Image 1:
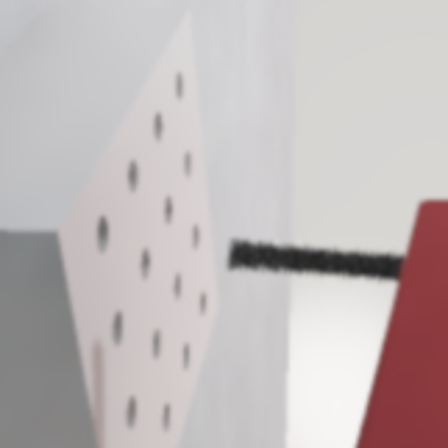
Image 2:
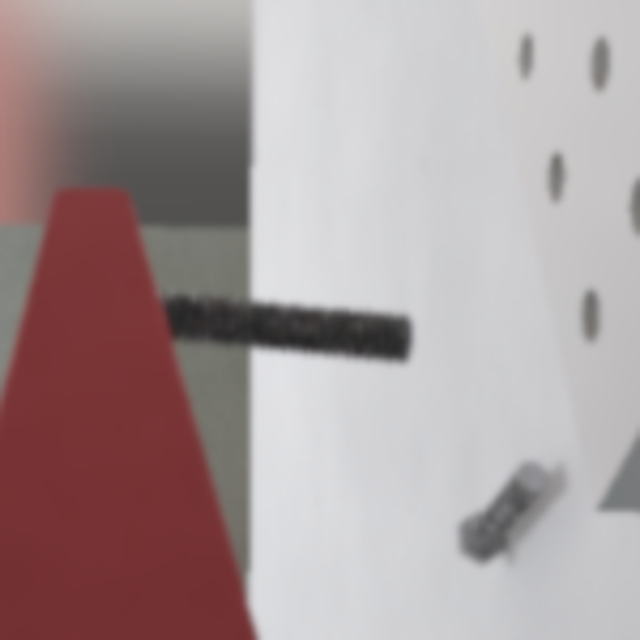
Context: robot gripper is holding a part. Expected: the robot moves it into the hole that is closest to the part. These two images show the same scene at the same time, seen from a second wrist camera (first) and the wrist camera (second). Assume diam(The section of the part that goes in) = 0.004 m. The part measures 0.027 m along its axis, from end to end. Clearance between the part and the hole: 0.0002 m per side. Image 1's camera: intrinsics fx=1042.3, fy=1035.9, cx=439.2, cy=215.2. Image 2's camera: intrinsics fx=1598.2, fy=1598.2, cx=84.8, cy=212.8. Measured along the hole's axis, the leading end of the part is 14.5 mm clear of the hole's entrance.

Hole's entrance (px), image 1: [102, 234]
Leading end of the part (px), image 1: [229, 253]
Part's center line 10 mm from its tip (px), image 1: [320, 261]
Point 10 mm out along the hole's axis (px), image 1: [192, 236]
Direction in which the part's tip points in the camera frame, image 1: [-0.99, -0.09, -0.10]
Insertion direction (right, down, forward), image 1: [-1.00, -0.02, -0.02]
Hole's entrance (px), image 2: [590, 316]
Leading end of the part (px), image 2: [407, 339]
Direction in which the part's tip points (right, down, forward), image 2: [0.99, 0.10, 0.08]
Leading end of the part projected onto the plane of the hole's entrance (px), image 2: [599, 343]
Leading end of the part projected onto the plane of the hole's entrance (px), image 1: [96, 251]
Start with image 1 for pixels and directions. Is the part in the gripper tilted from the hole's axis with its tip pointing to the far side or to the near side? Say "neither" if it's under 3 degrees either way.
Near side
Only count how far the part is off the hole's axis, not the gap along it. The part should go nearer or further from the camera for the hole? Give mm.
Further, 2.1 mm.
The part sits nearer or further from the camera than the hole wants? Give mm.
Nearer, 2.1 mm.
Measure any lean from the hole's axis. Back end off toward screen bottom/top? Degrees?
Toward screen bottom, 4°
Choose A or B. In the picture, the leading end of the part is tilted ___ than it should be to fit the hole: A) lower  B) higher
B
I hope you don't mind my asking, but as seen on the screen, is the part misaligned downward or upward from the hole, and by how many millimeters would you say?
Downward, 1.9 mm
